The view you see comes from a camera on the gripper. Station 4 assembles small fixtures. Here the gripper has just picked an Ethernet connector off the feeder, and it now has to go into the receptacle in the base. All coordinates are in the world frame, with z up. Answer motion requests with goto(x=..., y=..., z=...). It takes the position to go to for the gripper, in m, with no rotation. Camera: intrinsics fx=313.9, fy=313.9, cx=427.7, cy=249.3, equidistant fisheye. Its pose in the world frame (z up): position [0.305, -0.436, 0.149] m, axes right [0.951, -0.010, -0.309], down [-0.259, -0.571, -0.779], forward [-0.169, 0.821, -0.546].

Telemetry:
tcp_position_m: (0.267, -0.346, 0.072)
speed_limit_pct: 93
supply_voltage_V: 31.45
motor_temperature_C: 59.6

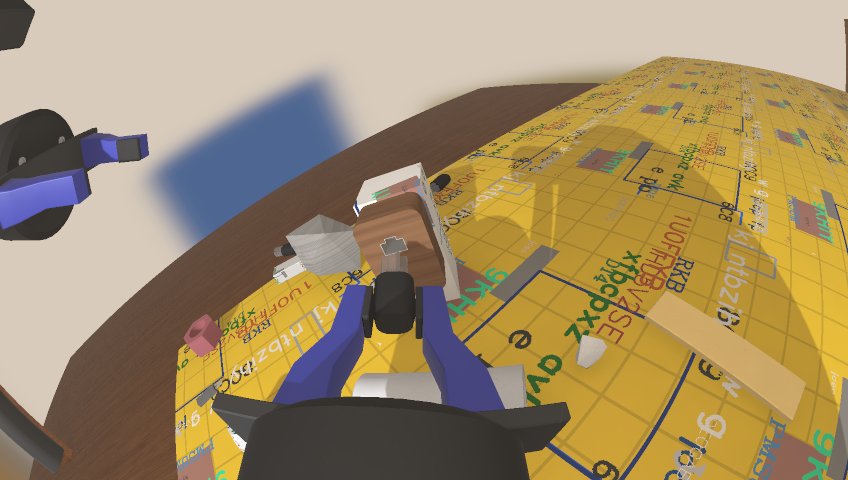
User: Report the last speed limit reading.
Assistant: 93%
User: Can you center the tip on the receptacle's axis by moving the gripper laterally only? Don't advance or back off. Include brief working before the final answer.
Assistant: Now at (0.267, -0.346, 0.072)
Move by (-0.004, 0.000, -0.005)
x: 0.267 - 0.004 = 0.263
y: -0.346 + 0.000 = -0.346
z: 0.072 - 0.005 = 0.067
Answer: goto(x=0.263, y=-0.346, z=0.067)
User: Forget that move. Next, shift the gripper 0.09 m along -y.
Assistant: goto(x=0.267, y=-0.436, z=0.072)
